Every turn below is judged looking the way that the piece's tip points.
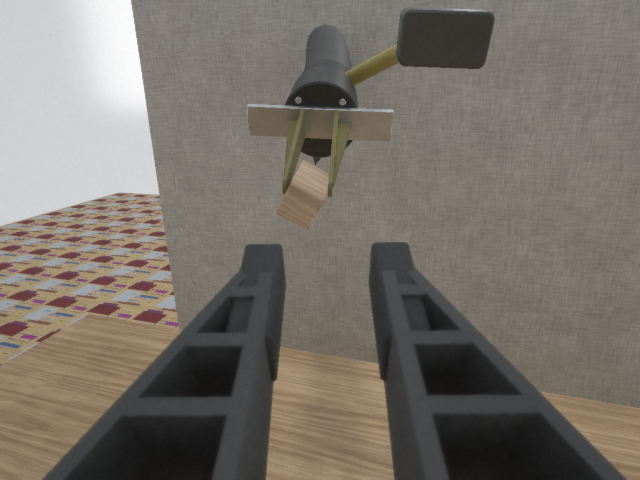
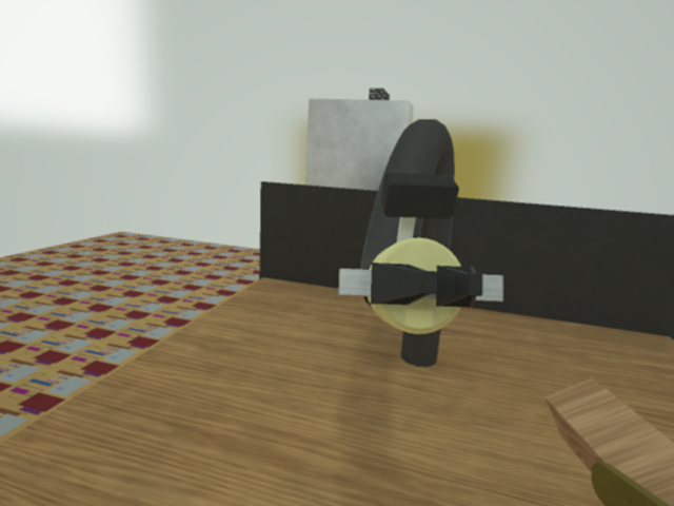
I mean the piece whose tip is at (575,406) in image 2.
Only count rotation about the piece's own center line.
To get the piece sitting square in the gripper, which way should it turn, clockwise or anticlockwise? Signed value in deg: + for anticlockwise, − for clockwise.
-25.4

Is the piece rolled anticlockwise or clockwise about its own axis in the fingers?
anticlockwise
